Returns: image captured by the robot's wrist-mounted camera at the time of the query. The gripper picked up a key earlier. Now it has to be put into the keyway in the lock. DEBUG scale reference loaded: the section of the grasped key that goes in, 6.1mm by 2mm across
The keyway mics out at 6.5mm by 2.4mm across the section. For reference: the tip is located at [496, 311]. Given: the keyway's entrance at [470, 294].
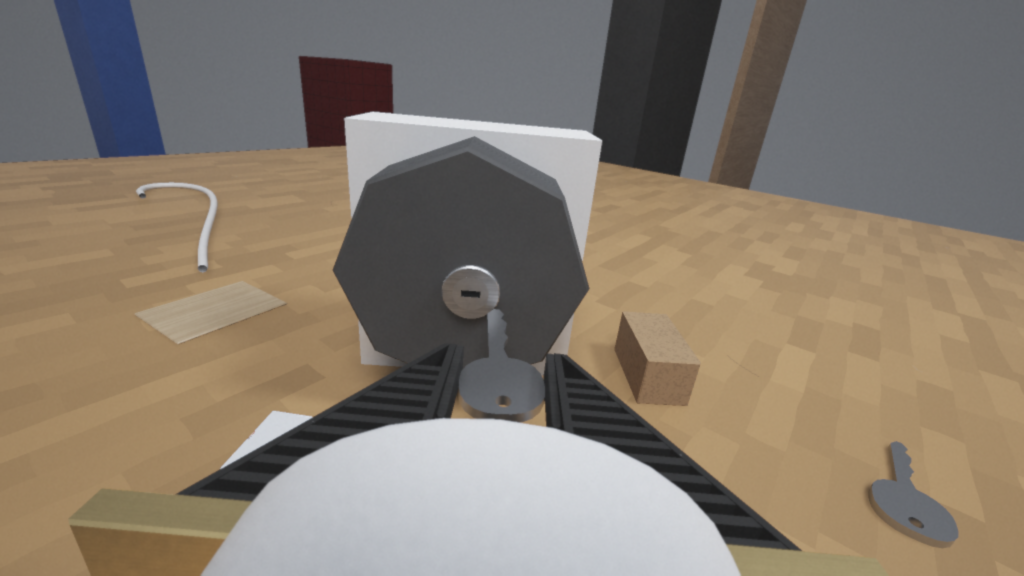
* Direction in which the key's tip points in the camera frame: [-0.07, -0.46, 0.89]
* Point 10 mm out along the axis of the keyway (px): [468, 307]
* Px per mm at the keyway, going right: 3.0
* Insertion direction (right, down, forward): [-0.01, -0.41, 0.91]
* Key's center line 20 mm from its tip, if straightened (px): [494, 343]
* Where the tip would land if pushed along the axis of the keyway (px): [496, 309]

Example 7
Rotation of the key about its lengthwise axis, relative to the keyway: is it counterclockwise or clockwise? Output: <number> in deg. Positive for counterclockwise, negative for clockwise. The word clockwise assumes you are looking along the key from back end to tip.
0

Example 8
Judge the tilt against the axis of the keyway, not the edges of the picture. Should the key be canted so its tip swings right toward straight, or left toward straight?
Right

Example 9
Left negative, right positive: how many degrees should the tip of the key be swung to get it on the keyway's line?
4°

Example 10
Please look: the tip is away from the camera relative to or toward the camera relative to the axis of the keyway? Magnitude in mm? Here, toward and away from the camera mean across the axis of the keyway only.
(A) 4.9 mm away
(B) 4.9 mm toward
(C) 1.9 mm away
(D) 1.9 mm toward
A

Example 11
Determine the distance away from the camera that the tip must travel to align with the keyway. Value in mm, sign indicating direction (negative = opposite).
-4.9

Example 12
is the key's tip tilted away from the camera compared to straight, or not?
no

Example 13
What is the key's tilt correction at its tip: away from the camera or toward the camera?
The tip needs 2° away from the camera.

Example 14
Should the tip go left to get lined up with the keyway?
Yes

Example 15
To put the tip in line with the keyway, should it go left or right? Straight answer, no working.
Left
